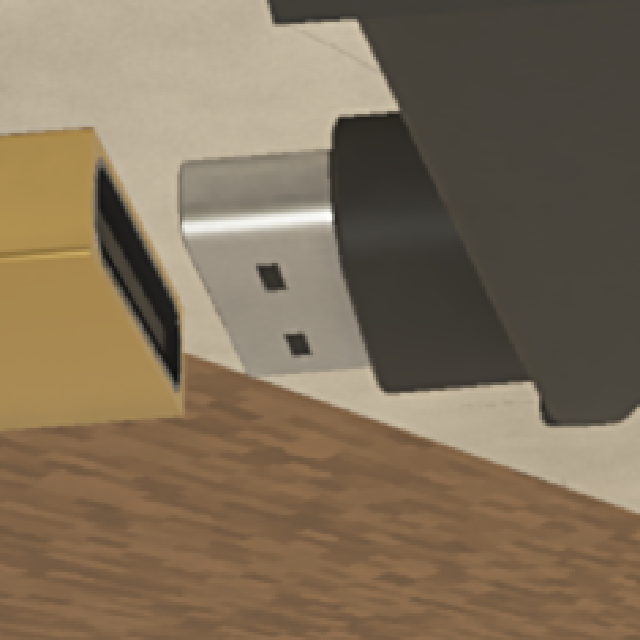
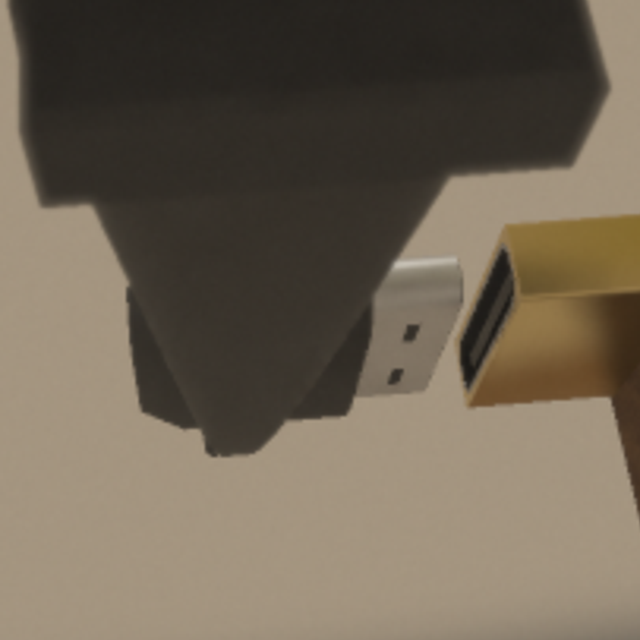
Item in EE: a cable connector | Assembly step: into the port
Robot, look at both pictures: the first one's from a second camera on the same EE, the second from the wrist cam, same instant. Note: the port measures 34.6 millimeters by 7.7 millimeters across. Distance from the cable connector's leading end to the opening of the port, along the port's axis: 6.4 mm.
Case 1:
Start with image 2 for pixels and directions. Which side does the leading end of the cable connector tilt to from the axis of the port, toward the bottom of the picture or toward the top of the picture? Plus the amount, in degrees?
0.0°
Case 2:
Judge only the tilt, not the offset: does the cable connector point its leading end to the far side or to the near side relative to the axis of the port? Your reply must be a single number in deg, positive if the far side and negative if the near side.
0.6
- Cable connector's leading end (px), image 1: [218, 277]
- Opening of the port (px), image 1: [142, 284]
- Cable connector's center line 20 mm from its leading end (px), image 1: [451, 257]
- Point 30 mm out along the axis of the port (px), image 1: [493, 256]
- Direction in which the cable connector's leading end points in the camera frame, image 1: [-1.00, 0.09, -0.02]
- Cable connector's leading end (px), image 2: [438, 328]
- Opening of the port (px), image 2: [484, 324]
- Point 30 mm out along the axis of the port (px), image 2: [271, 341]
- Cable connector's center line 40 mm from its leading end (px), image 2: [153, 350]
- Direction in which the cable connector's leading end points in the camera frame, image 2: [1.00, -0.08, 0.04]
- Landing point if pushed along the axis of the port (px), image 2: [484, 324]
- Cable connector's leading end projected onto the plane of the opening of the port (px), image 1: [142, 283]
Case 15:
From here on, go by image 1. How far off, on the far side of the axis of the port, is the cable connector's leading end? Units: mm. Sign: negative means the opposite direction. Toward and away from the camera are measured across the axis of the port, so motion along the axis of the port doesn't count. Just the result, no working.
0.0
